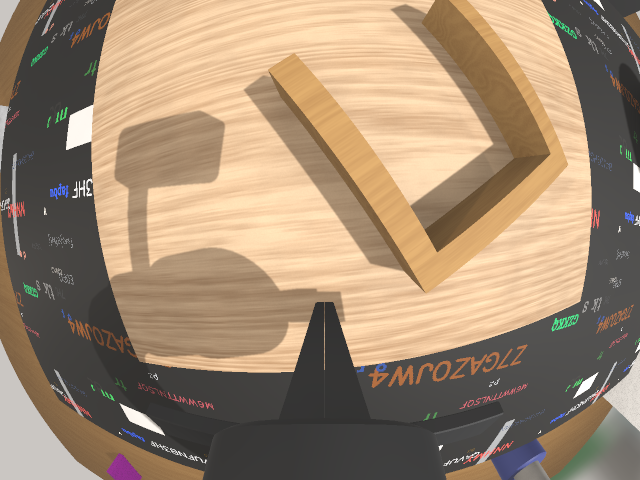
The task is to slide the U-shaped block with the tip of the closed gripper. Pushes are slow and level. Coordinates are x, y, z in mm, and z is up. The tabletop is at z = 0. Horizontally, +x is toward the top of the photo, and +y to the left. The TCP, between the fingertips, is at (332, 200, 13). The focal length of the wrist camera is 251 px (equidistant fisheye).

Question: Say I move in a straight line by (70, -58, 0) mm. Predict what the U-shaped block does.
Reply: It slides along with almost no turn.
